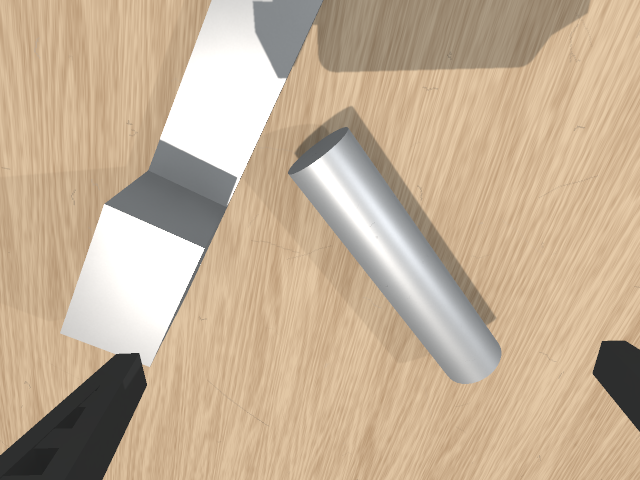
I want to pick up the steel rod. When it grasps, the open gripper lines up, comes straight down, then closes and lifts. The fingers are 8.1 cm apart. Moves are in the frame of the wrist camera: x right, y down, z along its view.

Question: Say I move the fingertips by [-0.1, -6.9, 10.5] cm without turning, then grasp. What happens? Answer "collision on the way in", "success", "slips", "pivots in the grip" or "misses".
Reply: slips

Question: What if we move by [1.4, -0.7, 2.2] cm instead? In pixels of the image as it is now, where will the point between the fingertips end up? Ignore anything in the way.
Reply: [420, 305]

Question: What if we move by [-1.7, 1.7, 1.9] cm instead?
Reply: [282, 415]

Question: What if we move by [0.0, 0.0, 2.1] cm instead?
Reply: [359, 337]
